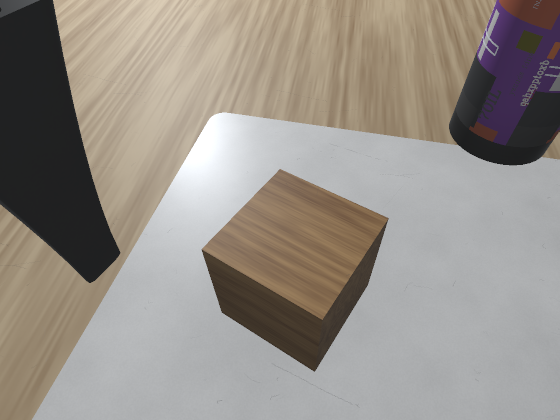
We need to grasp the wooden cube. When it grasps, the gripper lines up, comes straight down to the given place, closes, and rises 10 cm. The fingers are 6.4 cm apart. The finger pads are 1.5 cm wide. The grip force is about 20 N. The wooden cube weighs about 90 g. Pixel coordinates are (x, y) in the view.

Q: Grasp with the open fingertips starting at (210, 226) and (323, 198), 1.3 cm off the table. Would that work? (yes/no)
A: no
